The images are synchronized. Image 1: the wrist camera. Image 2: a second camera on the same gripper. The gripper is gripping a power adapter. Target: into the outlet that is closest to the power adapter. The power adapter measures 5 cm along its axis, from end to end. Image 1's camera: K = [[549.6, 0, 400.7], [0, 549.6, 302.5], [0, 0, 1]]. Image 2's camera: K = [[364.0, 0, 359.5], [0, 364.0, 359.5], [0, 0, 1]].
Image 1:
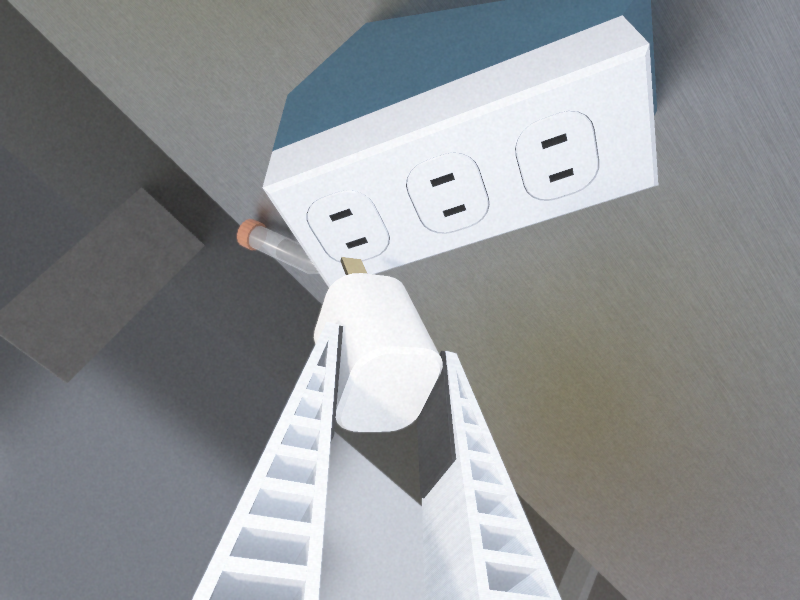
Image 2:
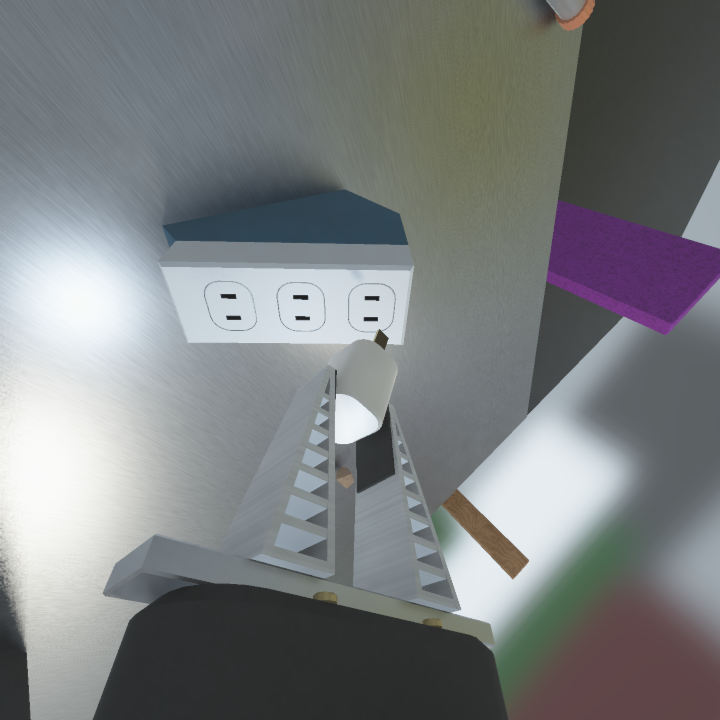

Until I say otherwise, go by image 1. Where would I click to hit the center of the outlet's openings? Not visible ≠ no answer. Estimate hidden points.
(349, 229)
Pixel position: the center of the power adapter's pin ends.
(344, 276)
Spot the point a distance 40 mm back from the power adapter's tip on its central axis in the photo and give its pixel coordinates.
(379, 366)
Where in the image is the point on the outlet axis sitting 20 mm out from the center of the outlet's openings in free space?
(346, 268)
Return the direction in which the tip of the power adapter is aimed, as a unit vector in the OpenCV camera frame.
[-0.30, -0.60, 0.74]
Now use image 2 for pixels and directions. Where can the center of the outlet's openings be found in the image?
(371, 309)
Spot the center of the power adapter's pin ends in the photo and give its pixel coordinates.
(373, 340)
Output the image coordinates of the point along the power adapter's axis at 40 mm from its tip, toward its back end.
(348, 401)
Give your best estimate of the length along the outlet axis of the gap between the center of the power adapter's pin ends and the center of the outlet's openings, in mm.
24.9 mm
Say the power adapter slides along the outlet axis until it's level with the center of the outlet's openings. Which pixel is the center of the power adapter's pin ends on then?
(371, 310)
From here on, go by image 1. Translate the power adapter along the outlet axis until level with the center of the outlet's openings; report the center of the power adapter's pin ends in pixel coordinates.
(348, 227)
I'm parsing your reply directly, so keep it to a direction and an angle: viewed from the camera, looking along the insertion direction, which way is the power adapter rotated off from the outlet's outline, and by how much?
clockwise 42°
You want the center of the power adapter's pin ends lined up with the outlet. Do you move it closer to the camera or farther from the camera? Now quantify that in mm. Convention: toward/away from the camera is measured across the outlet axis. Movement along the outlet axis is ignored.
farther, 0.7 mm
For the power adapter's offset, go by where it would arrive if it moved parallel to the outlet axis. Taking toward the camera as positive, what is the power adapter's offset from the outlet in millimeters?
0.7 mm
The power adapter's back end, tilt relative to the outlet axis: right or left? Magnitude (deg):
right, 15 degrees
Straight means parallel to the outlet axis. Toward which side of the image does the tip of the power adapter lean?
Left
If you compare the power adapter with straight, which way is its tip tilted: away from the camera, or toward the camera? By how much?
Away from the camera, 7 degrees
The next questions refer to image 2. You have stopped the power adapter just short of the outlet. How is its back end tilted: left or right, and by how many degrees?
Left, 16°
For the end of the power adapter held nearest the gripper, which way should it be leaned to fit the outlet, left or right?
right
